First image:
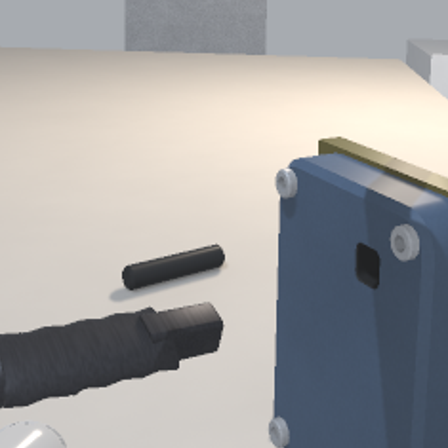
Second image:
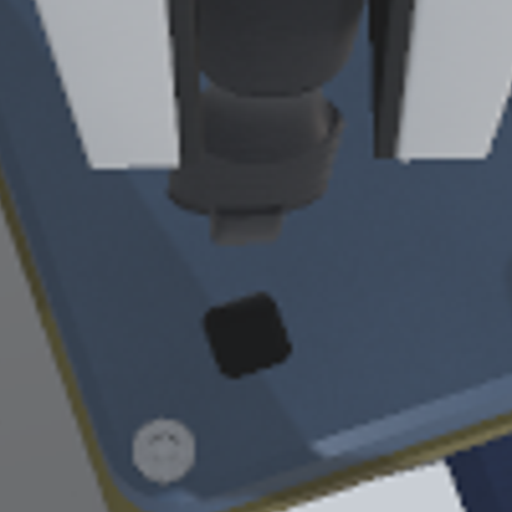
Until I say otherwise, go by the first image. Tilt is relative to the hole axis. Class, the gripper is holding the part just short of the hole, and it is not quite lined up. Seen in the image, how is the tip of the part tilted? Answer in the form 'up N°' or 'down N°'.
down 3.3°

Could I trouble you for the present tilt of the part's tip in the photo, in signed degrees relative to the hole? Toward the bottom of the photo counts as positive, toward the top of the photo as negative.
+3.3°

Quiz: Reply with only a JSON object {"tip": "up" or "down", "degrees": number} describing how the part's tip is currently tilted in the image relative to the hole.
{"tip": "down", "degrees": 3.3}

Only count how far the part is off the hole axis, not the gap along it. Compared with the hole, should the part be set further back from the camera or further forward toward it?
Further forward

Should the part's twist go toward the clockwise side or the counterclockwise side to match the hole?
counterclockwise

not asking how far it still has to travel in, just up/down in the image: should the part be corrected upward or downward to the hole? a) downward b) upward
b

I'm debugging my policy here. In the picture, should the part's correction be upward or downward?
Upward

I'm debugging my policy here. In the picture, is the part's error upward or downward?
Downward
